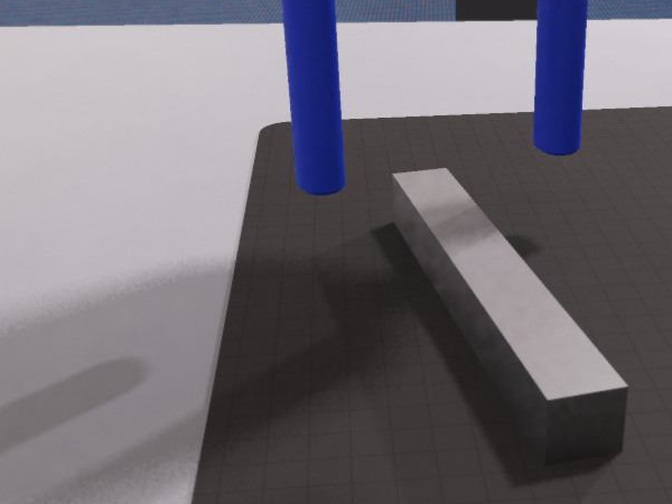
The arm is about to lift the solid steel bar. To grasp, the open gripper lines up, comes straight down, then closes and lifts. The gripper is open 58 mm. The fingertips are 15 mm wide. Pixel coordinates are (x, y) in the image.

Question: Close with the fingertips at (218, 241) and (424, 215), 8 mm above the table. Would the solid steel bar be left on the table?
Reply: Yes
